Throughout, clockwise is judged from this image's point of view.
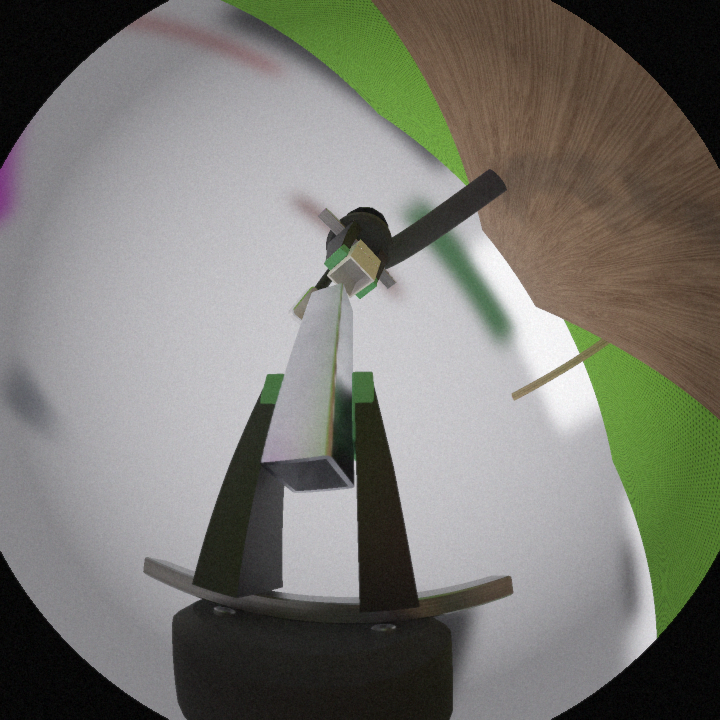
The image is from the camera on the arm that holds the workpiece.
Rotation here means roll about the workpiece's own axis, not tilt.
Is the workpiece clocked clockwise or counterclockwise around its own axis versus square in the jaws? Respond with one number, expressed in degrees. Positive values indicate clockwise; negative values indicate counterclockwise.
-15.2

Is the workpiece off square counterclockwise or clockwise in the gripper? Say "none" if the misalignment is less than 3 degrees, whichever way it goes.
Counterclockwise
